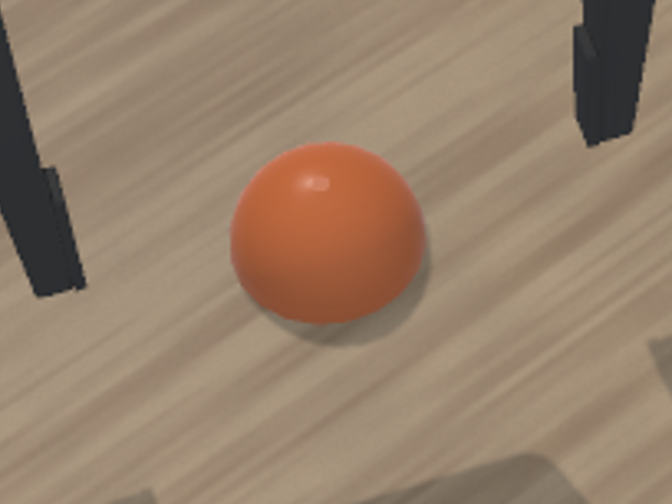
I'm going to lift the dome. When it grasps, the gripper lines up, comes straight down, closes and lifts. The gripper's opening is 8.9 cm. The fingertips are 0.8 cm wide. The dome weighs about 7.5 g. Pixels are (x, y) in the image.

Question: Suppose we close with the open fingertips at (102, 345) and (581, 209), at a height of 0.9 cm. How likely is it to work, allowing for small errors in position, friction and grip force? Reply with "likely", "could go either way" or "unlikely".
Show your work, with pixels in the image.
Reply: Way in: clear.
The fingers overlap it by 0.6 cm from their tips.
They meet a corner or a slope.
That's too steep for friction to hold.
Answer: unlikely
